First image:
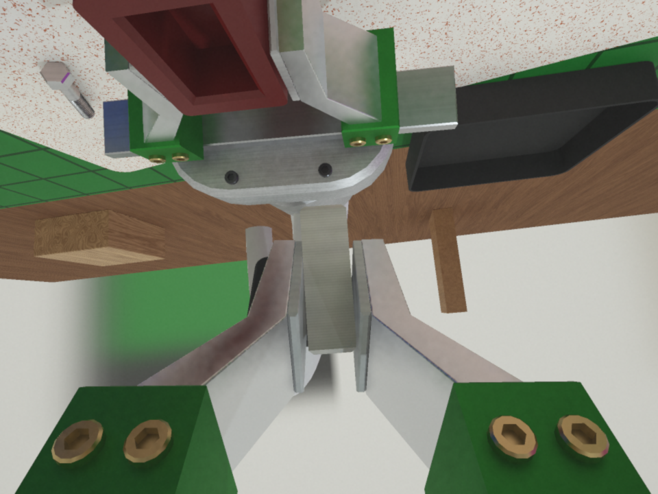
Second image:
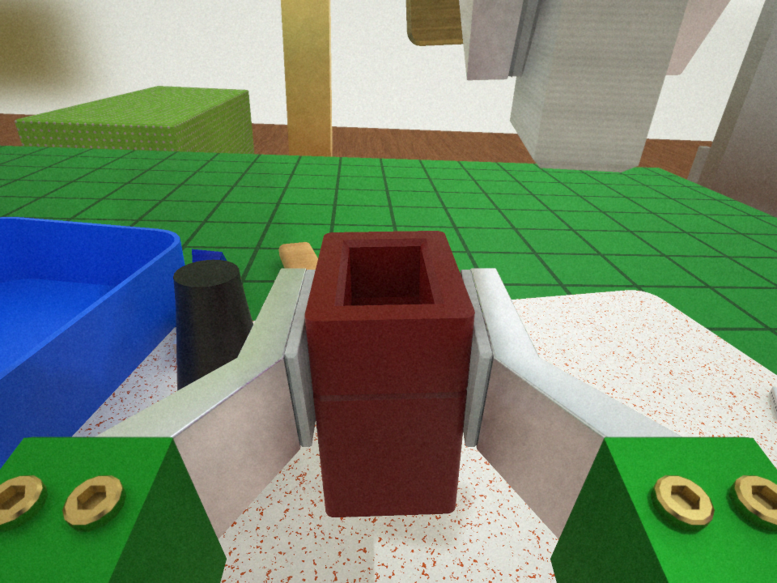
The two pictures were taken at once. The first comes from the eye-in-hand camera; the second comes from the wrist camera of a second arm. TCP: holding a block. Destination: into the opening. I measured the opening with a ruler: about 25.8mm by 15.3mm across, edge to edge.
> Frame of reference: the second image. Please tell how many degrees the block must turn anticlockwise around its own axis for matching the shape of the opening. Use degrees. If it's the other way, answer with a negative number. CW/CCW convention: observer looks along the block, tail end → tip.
8
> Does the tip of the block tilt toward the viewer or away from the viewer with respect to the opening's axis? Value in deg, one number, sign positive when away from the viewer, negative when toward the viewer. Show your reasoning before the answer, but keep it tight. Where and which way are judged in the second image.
If it were straight, the block would be seen about 79° from end-on
It's seen about 78° from end-on
Its tail end leans 79 - 78 = 1° toward the viewer, so its tip points away from the viewer
Answer: 1
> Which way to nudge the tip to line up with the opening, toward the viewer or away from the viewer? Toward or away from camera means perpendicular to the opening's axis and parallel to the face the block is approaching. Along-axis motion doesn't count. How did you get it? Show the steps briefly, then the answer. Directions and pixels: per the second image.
The second image: tip at [561, 148], opening at [386, 267]
The first image: tip at [323, 214], opening at [201, 64]
Let g be the gap along the axis, d the offset away from the second image's camera, and s the offset to the right in the second image
s ≈ 23.8 mm
In the second image it looks 13.8 mm out along the axis: 0.9 g + 0.42 d - 0.07 s = 13.8
In the first image it looks 28.6 mm out along the axis: 0.83 g - 0.53 d - 0.16 s = 28.6
Solving: g = 26.4 mm, d = -19.8 mm
Answer: Away
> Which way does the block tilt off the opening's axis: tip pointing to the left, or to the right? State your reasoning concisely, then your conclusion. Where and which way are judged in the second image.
Tip at [561, 148]
10 mm back along its center line: [581, 51]
If it were straight, that would be at [577, 51]
The difference has a component of 3.4 px to the right
At about 9.81 px/mm, that's 3.4 / 9.81 = 0.3 mm
Its tail end leans asin(0.3 / 10) = 2° that way, so its tip points to the left
Answer: Left
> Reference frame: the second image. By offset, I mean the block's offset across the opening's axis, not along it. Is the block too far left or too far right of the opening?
right
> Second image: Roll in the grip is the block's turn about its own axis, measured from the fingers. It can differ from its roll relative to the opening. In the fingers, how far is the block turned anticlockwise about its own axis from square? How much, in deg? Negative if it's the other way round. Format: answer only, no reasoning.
0
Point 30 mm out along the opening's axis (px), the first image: [198, 210]
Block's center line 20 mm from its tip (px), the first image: [329, 298]
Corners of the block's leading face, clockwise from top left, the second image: [516, 130], [576, 133], [621, 172], [540, 167]
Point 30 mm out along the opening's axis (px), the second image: [385, 94]
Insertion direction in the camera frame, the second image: [0.00, 0.88, 0.48]
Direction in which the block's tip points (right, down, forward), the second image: [-0.02, 0.86, 0.51]
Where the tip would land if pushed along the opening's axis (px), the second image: [529, 335]
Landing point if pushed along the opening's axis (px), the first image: [319, 112]
